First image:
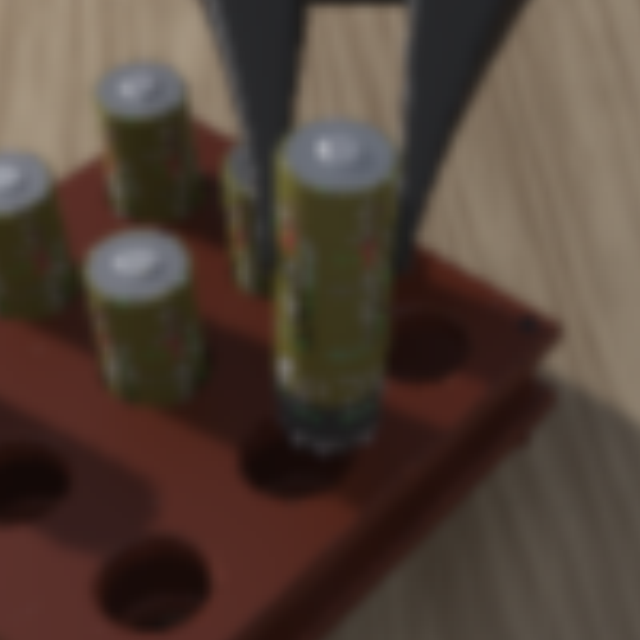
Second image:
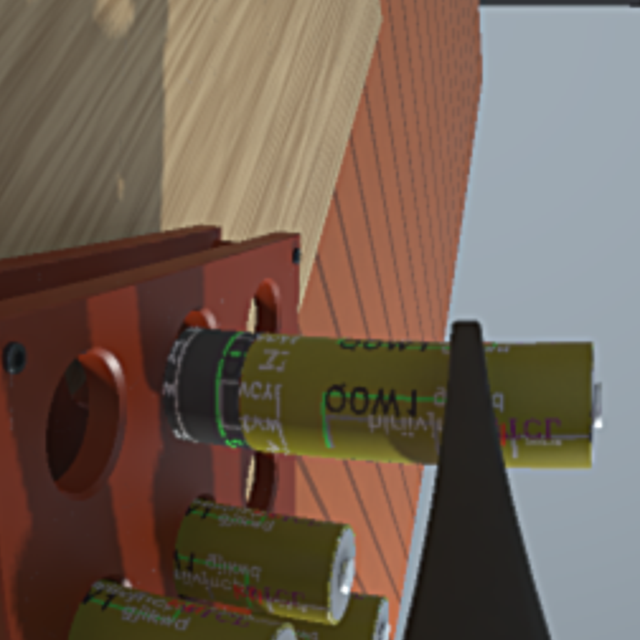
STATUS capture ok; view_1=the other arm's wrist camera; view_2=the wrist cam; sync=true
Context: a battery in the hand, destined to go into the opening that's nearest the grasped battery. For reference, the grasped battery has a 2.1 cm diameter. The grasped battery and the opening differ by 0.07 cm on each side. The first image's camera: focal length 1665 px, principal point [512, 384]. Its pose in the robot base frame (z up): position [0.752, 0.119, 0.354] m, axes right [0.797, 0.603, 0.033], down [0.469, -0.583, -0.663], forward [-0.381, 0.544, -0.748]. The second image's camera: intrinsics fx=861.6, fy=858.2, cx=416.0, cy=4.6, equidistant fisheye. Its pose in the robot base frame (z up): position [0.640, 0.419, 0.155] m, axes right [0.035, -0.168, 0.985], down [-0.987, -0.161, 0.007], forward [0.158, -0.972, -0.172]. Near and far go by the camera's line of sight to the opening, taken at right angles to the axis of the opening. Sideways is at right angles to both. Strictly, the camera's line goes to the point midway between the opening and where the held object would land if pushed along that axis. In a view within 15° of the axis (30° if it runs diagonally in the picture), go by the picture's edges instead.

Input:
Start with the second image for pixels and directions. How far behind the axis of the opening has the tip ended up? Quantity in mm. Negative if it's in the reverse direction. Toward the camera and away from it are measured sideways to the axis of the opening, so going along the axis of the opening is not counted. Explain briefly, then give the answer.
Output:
The second image: tip at [189, 383], opening at [195, 367]
The first image: tip at [329, 413], opening at [295, 455]
Let g be the gap along the axis, d the offset away from the second image's camera, and s the offset downward in the second image
s ≈ 3.2 mm
In the second image it looks -0.7 mm out along the axis: 0.92 g + 0.39 d = -0.7
In the first image it looks 7.8 mm across the axis (right is positive): -0.9 d - 0.44 s = 7.8
Solving: g = 3.6 mm, d = -10.2 mm
Final answer: -10.2
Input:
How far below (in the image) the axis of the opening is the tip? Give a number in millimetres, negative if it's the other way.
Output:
3.2
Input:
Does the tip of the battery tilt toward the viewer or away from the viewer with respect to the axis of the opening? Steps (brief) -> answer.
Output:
If it were straight, the battery would be seen about 67° from end-on
It's seen about 63° from end-on
Its tail end leans 67 - 63 = 4° toward the viewer, so its tip points away from the viewer
Final answer: Away
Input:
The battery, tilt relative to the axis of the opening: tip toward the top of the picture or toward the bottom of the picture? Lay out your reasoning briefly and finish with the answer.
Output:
Tip at [189, 383]
50 mm back along its center line: [469, 404]
If it were straight, that would be at [471, 415]
The difference has a component of 11.2 px toward the top of the picture
At about 5.89 px/mm, that's 11.2 / 5.89 = 1.9 mm
Its tail end leans asin(1.9 / 50) = 2° that way, so its tip points toward the bottom of the picture
Final answer: Down
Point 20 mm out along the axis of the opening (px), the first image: [289, 391]
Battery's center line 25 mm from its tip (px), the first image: [333, 329]
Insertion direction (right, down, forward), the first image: [-0.03, 0.66, 0.75]
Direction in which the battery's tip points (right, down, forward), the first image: [-0.11, 0.66, 0.74]
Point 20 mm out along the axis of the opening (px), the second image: [295, 381]
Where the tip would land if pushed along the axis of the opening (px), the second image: [171, 380]
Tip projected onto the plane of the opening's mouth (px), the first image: [330, 424]
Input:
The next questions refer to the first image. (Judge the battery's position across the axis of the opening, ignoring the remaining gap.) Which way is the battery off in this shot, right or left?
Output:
It's off to the right.
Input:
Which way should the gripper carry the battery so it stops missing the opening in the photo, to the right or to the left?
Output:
It should carry it to the left.
